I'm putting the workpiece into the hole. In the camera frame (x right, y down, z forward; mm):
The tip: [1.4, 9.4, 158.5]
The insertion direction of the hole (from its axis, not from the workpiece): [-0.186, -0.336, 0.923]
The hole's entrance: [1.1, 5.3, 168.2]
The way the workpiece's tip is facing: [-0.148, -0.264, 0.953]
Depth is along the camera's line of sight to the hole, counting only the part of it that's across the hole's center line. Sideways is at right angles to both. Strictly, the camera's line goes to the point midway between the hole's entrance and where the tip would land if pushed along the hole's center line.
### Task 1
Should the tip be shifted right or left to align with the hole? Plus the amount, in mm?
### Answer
right, 1.7 mm

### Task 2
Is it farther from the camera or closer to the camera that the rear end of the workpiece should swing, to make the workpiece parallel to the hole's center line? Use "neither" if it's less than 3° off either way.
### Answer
farther

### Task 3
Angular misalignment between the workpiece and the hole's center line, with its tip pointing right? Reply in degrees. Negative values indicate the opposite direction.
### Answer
0
